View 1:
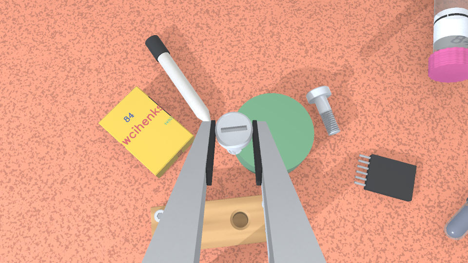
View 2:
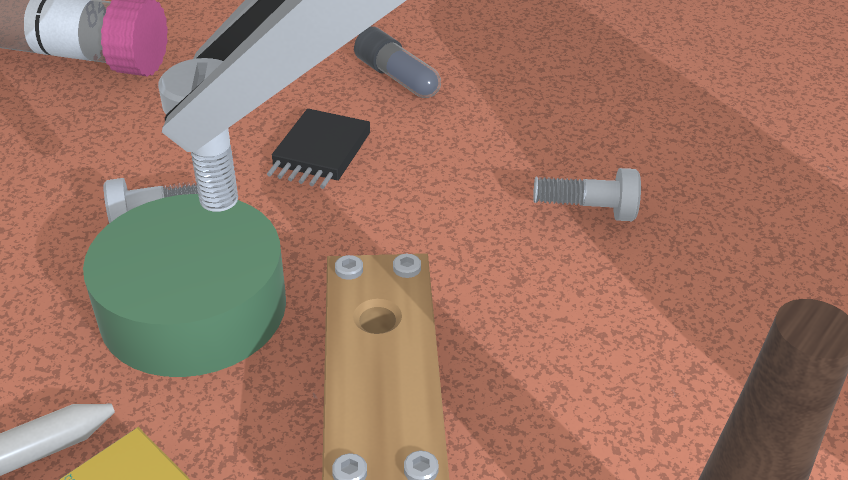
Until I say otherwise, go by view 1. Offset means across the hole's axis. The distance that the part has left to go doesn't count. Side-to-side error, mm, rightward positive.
-3.3 mm
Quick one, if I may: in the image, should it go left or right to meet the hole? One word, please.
right
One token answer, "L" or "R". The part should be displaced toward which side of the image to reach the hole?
R
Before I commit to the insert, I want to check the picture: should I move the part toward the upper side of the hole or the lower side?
Move it toward the lower side in the picture.
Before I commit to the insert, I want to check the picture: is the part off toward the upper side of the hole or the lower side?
It's off toward the upper side in the picture.
